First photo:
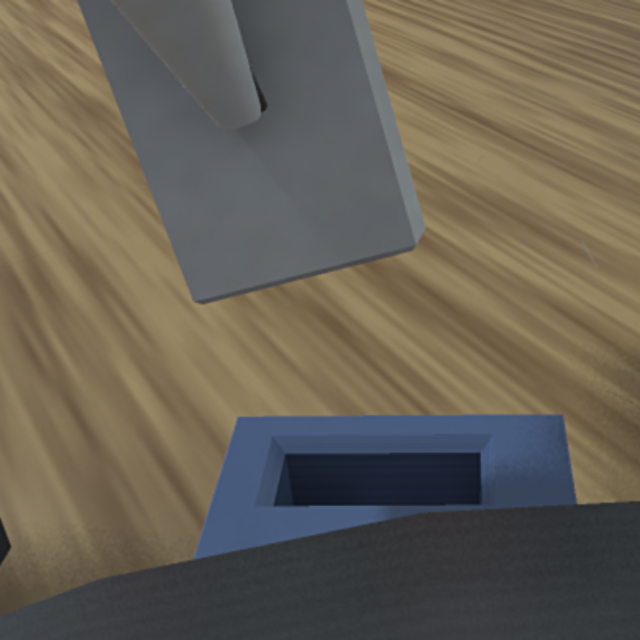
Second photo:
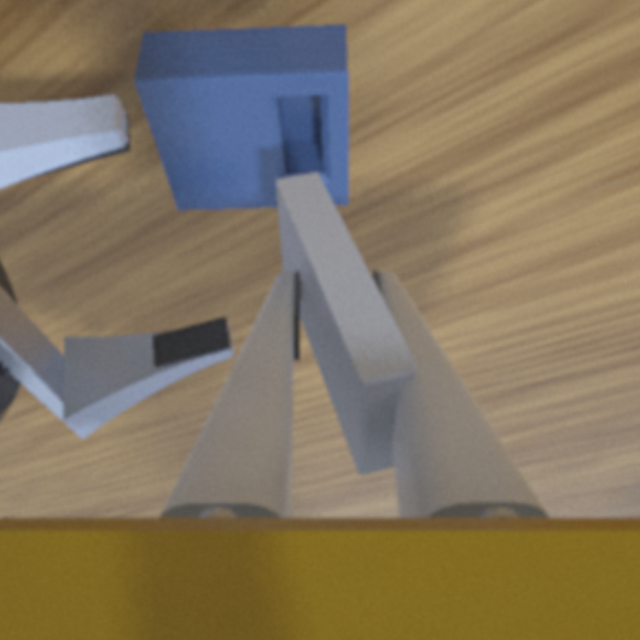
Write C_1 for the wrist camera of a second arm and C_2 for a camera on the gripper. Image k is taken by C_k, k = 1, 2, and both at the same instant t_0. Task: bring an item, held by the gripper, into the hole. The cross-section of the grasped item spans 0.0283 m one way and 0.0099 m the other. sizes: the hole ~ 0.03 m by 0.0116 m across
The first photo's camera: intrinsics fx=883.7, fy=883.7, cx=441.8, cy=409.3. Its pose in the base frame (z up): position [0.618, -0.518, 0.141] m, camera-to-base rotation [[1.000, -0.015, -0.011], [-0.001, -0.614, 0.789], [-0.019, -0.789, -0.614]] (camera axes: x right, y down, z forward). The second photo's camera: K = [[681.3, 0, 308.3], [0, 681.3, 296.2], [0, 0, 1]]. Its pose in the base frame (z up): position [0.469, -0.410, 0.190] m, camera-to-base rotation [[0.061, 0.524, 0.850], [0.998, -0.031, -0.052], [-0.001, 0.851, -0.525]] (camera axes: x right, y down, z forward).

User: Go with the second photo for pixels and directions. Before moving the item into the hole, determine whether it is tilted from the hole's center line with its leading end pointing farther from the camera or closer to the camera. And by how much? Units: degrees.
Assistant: farther, 16°

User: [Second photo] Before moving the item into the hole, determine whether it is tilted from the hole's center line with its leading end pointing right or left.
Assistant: left

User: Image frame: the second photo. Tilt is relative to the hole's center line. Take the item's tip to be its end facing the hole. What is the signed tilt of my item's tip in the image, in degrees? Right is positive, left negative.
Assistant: -15°

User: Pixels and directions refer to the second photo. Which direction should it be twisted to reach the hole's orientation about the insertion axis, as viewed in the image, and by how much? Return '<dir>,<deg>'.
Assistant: counterclockwise,3

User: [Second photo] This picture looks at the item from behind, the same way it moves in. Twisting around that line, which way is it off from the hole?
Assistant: Clockwise.

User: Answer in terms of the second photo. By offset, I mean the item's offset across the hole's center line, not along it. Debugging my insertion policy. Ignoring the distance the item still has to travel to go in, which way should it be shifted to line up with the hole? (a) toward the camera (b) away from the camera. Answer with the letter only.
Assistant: b

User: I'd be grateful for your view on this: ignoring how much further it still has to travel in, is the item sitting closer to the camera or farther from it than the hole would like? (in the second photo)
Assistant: closer
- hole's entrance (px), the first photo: [379, 468]
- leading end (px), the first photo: [313, 269]
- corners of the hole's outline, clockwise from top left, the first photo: [283, 443], [480, 442], [482, 495], [271, 496]
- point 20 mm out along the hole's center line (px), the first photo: [370, 355]
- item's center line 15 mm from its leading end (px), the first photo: [273, 148]
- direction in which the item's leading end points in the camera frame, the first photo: [0.26, 0.90, 0.35]
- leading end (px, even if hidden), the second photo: [298, 223]
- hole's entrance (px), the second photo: [301, 142]
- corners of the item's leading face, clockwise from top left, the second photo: [278, 180], [313, 173], [317, 262], [285, 268]
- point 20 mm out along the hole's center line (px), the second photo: [301, 198]
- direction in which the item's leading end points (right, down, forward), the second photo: [-0.26, -0.65, 0.71]
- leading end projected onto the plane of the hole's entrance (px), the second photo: [300, 126]
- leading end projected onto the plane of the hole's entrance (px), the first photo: [337, 469]

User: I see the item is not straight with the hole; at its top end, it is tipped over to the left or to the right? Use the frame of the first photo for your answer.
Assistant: It is tipped to the left.
